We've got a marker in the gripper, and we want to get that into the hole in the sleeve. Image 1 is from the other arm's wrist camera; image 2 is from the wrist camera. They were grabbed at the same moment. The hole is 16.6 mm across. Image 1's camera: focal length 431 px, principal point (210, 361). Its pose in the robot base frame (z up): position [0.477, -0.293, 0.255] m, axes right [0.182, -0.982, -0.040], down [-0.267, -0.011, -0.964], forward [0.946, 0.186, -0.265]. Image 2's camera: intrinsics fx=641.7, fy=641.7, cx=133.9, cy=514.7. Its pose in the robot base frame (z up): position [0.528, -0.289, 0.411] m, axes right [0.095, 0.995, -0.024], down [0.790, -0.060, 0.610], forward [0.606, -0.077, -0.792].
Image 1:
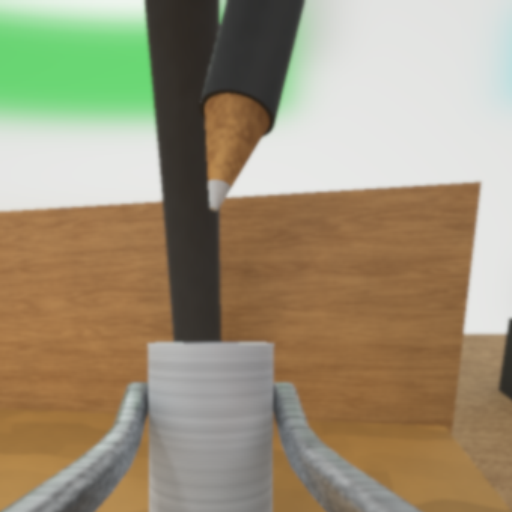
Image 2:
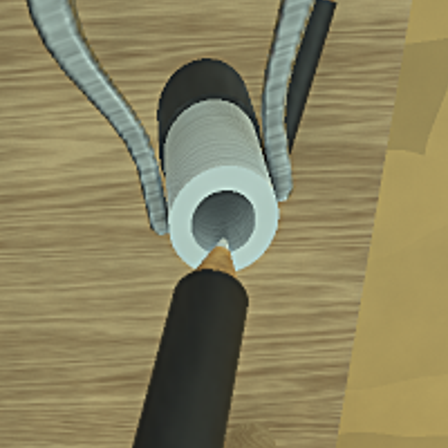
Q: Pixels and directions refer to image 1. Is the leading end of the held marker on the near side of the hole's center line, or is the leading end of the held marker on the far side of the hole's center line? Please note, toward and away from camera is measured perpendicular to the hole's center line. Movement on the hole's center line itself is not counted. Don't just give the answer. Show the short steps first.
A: Image 1: leading end at (213, 209), hole at (210, 343)
Image 2: leading end at (223, 241), hole at (223, 223)
Let g be the gap along the axis, d the offset away from image 1's camera, and s the offset to the right in image 1
s ≈ 0.7 mm
In image 1 it looks 26.9 mm out along the axis: 1.0 g + 0.02 d = 26.9
In image 2 it looks 3.7 mm out along the axis: 0.44 g + 0.9 d = 3.7
Solving: g = 27.1 mm, d = -9.1 mm
So: Near side
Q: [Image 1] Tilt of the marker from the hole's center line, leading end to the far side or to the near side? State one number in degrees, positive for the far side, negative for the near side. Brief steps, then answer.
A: If it were straight, the marker would be seen about 106° from end-on
It's seen about 111° from end-on
Its back end leans 111 - 106 = 5° to the far side, so its leading end points to the near side
So: -5
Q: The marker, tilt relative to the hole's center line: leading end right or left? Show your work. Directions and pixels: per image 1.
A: Leading end at (213, 209)
30 mm back along its center line: (249, 67)
If it were straight, that would be at (214, 53)
The difference has a component of 36.0 px right
At about 5.0 px/mm, that's 36.0 / 5.0 = 7.2 mm
Its back end leans asin(7.2 / 30) = 14° that way, so its leading end points left
So: Left
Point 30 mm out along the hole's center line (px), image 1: (210, 207)
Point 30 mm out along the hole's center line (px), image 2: (234, 285)
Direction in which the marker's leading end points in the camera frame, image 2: [0.21, -0.84, 0.50]
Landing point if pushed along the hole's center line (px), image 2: (214, 188)
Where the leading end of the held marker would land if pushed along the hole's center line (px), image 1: (213, 343)
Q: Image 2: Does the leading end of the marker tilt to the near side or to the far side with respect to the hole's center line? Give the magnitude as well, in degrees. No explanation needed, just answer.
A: Near side, 6°
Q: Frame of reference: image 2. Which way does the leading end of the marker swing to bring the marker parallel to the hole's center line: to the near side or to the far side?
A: Far side
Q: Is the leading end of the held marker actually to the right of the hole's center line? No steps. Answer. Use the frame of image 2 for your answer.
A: No
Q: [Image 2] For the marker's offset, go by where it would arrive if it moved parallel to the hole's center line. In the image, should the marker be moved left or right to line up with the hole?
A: Right
